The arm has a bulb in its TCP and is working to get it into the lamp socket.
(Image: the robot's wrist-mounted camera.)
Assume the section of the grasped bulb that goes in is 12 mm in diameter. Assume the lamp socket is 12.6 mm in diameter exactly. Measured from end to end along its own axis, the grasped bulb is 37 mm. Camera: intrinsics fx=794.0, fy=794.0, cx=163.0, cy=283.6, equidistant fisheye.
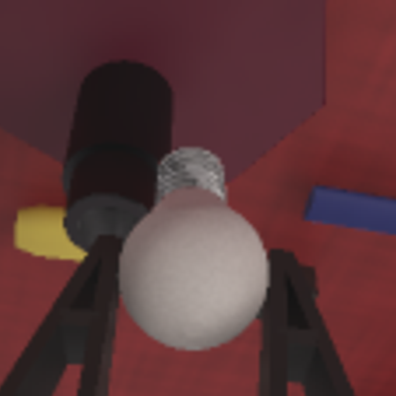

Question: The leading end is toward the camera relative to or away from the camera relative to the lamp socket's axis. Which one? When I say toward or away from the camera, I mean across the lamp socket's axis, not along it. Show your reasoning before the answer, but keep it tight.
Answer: Leading end at (190, 172), lamp socket at (109, 229)
Gap along the axis ≈ 2.6 mm
Pushed straight in, it lands at (190, 163)
Its miss has a component of 72.3 px toward the camera
Scale that way ≈ 3.86 px/mm
Offset = 72.3 / 3.86 = 18.7 mm
So: Toward

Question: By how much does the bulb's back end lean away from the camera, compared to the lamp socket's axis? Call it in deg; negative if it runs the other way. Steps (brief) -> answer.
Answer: Leading end at (190, 172)
30 mm back along its center line: (193, 293)
If it were straight, that would be at (186, 306)
The difference has a component of 13.2 px toward the camera
At about 4.23 px/mm, that's 13.2 / 4.23 = 3.1 mm
Its back end leans asin(3.1 / 30) = 6° that way, so its leading end points away from the camera
So: -6

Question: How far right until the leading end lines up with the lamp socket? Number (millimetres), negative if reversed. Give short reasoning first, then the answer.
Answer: Leading end at (190, 172), lamp socket at (109, 229)
Gap along the axis ≈ 2.6 mm
Pushed straight in, it lands at (190, 163)
Its miss has a component of 75.4 px right
Scale that way ≈ 5.37 px/mm
Offset = 75.4 / 5.37 = 14.0 mm
So: -14.0

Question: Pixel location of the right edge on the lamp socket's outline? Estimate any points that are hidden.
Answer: (141, 231)

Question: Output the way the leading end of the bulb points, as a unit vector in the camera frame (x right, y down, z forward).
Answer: [0.01, -0.70, 0.72]
